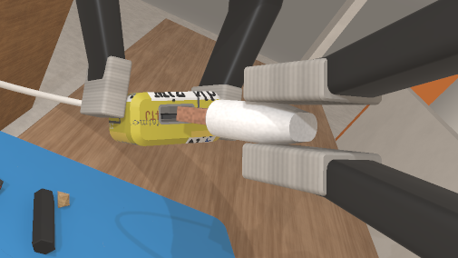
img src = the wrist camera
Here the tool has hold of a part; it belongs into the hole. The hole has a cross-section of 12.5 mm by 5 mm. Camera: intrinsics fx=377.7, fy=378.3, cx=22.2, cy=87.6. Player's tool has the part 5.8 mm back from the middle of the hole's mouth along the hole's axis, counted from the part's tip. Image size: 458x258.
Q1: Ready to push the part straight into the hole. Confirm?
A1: No. Tilt the part's rear end 4° toward the top of the picture and 9° to the near side, pivoting on its tip. Roll it 5° counterclockwise, as seen from its rear end. Then slide it straight in.
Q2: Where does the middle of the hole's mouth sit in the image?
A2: (177, 113)
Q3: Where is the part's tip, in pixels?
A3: (190, 114)
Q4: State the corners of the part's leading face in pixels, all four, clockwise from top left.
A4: (176, 106), (204, 107), (203, 122), (175, 120)
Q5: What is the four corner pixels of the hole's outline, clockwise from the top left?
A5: (160, 106), (192, 105), (193, 120), (160, 122)
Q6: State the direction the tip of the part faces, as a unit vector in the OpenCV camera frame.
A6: [-0.42, -0.03, 0.91]
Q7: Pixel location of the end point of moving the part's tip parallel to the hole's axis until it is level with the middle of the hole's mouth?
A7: (177, 113)
